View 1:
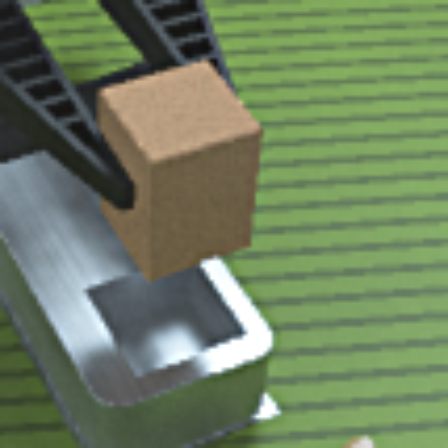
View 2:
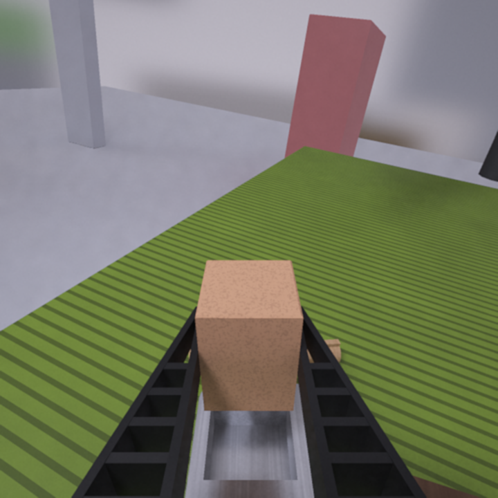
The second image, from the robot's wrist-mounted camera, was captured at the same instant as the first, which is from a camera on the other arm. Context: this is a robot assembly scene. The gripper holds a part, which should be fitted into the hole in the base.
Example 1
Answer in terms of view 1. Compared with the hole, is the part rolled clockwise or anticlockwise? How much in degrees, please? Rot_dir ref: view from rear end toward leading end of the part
0°

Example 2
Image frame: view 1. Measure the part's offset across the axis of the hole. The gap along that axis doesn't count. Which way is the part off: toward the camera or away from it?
Toward the camera, 0.7 mm.

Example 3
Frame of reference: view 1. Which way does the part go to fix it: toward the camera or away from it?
Away from the camera, 0.7 mm.
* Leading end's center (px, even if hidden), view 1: [174, 228]
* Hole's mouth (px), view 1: [165, 312]
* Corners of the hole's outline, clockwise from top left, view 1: [83, 289], [193, 252], [250, 335], [136, 377]
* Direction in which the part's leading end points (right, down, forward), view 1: [-0.09, 0.62, 0.78]
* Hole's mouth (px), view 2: [250, 434]
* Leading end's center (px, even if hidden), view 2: [248, 375]
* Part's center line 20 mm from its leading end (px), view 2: [248, 330]
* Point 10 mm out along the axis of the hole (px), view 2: [250, 417]
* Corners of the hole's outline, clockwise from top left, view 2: [212, 397], [288, 397], [297, 479], [203, 479]
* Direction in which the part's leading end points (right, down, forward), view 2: [0.00, 0.87, 0.50]
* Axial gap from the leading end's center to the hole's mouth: 30.6 mm
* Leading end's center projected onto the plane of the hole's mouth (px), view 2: [248, 431]
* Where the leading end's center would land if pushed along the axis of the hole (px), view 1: [169, 314]

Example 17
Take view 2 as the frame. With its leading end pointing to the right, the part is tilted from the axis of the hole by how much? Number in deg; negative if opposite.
0
